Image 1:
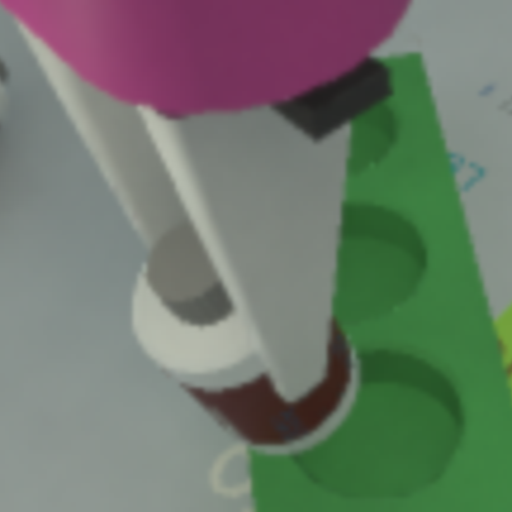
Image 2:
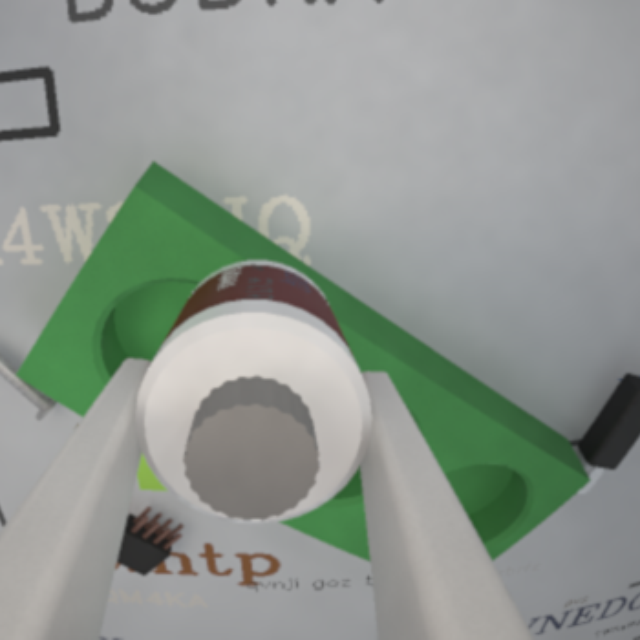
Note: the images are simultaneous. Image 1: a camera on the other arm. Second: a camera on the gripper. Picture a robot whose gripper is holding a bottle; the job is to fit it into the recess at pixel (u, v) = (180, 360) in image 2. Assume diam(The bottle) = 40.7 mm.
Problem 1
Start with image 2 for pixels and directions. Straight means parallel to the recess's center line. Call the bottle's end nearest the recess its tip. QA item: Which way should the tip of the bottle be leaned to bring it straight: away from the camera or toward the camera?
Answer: The tip should be leaned 14.9° toward the camera.
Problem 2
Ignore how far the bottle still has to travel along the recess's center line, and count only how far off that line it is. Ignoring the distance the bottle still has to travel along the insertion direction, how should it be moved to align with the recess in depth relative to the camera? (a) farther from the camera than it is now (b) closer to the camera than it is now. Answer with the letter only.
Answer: a
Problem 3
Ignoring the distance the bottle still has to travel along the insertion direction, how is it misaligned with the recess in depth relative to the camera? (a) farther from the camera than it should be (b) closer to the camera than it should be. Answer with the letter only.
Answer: b
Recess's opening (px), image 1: (376, 417)
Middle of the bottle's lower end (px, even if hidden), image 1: (288, 385)
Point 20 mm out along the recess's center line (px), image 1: (371, 375)
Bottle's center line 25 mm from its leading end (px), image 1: (256, 346)
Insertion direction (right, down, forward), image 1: [0.02, 0.60, 0.80]
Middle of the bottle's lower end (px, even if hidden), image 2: (257, 336)
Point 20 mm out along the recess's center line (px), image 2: (169, 403)
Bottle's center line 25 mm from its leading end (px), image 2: (255, 368)
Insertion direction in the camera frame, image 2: [0.05, -0.33, 0.94]
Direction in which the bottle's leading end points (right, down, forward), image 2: [0.03, -0.07, 1.00]
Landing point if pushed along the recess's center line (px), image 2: (257, 325)
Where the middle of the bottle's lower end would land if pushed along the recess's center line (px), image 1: (291, 397)
